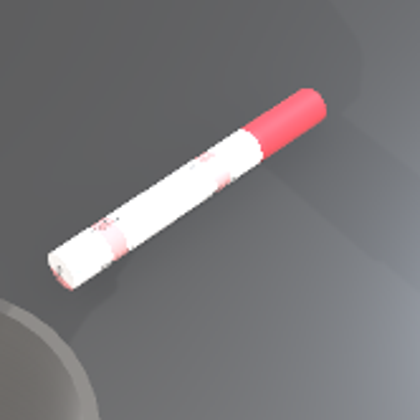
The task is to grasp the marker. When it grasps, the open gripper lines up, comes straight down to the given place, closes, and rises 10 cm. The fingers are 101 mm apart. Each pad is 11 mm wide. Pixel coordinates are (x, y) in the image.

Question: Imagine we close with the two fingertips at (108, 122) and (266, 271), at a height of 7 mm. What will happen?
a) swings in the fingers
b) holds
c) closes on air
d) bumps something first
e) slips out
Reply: b
